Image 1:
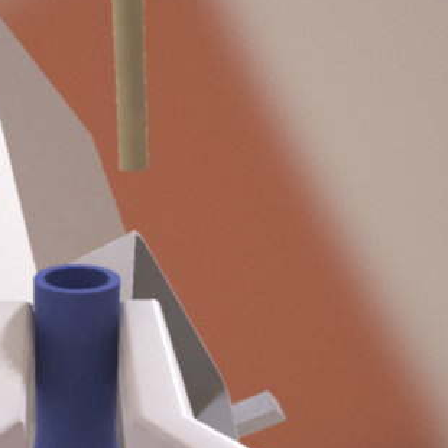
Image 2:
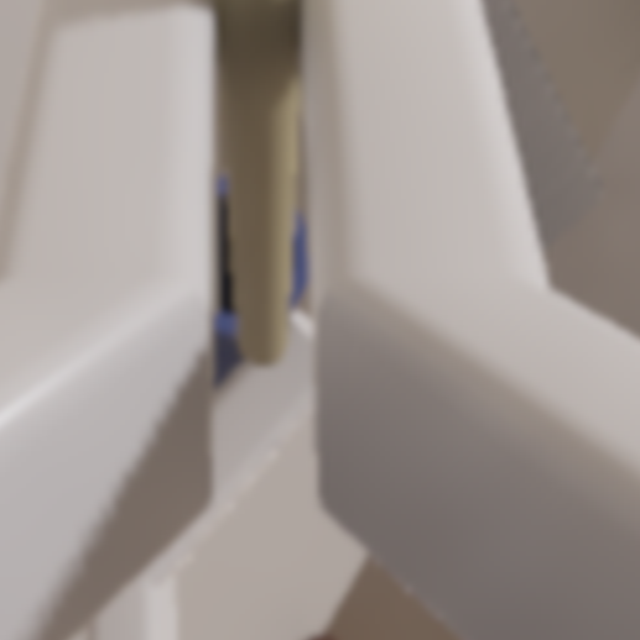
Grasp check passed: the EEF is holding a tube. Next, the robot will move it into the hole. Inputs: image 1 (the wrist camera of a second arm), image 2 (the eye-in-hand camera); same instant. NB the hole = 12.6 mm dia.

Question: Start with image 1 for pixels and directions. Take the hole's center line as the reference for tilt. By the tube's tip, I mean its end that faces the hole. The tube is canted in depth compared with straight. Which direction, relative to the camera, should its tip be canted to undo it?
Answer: Toward the camera
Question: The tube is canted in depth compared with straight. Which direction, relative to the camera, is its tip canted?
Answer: Away from the camera
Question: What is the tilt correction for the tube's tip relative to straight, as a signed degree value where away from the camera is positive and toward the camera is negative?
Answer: -3°
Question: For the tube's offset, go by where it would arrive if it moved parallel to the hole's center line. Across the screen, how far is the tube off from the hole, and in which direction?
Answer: 9.6 mm to the right
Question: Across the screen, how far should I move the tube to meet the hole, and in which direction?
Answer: 9.6 mm to the left
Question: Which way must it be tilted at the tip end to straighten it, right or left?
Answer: left
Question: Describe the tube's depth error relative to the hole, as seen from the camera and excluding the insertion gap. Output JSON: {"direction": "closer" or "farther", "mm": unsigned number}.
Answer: {"direction": "closer", "mm": 7.2}
